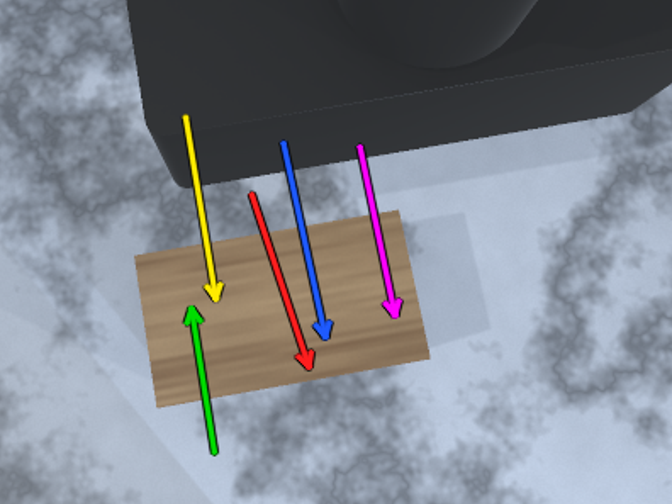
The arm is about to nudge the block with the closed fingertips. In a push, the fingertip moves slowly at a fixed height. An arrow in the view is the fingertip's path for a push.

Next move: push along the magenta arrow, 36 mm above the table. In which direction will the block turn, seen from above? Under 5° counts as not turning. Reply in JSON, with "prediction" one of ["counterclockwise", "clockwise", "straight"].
{"prediction": "clockwise"}
